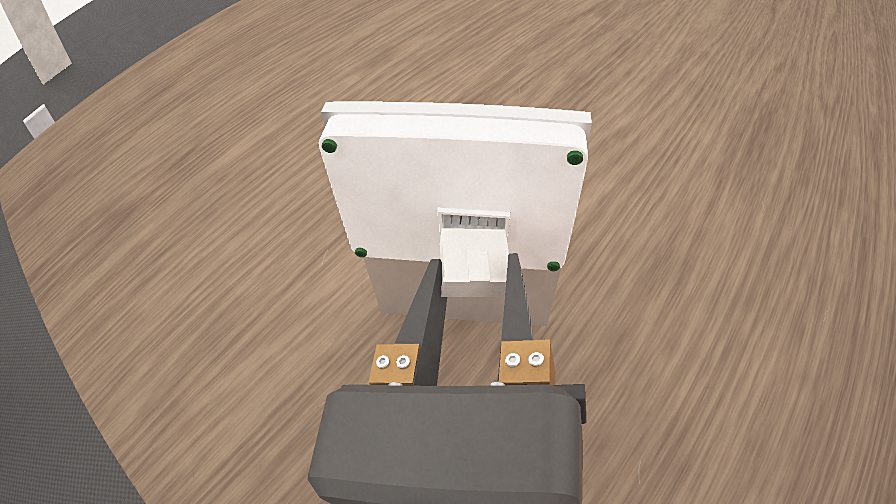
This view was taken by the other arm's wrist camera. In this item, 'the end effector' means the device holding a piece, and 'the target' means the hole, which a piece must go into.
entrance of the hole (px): (473, 224)
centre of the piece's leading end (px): (472, 236)
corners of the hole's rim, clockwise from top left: (441, 214), (505, 218), (504, 234), (442, 230)
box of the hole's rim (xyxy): [441, 214, 505, 234]
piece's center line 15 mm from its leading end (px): (474, 263)
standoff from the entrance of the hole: 7 mm
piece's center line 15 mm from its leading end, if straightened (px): (468, 263)
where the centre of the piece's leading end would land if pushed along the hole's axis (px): (473, 224)
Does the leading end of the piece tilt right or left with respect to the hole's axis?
left
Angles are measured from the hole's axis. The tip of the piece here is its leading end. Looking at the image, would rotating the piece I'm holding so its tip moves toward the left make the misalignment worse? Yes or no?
Yes
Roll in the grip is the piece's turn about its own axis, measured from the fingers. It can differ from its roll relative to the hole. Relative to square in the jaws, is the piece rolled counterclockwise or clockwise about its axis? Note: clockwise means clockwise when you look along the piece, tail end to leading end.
clockwise
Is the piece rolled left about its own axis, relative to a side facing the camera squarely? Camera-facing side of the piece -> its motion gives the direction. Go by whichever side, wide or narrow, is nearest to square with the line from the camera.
no
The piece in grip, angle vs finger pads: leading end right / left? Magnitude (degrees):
9° left
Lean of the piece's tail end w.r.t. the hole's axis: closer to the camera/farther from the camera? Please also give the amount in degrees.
1° closer
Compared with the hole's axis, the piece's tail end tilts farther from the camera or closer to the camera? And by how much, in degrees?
1° closer
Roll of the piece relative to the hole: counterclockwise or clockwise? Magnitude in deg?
8° clockwise
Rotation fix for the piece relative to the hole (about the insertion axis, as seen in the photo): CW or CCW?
CCW
